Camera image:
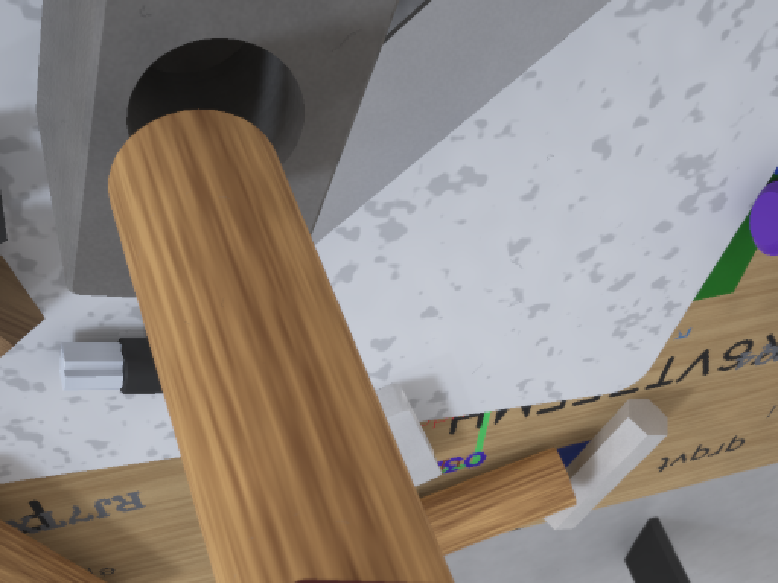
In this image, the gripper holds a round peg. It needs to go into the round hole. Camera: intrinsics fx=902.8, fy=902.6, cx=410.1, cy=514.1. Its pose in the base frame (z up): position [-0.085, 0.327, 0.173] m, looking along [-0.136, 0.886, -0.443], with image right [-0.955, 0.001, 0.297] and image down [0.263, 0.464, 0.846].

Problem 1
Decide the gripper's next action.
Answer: Tilt the round peg's rear end 2.4° left, pivoting on its leading end. Shift the round peg 5.9 mm right. Then push it straight in.
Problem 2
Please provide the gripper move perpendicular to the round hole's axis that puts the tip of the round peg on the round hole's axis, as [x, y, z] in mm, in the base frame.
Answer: [-5.9, -0.4, 0.0]
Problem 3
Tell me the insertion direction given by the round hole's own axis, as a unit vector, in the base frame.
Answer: [0.00, 0.00, -1.00]
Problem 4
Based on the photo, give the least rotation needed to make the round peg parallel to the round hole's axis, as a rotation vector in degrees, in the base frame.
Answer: [-1, 2, 0]
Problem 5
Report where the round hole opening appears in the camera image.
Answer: (218, 122)
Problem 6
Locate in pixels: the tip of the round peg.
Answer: (197, 186)
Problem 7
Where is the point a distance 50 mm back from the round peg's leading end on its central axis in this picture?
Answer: (289, 451)
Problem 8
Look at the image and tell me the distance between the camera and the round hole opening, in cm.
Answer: 15.8 cm
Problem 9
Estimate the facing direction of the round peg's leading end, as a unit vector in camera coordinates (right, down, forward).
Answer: [-0.34, -0.83, 0.45]
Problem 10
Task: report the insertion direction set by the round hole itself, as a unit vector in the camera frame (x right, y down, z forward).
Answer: [-0.30, -0.85, 0.44]
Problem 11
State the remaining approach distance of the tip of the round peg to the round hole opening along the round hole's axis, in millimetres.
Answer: 12.4 mm
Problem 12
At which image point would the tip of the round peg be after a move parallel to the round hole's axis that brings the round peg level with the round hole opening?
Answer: (181, 132)
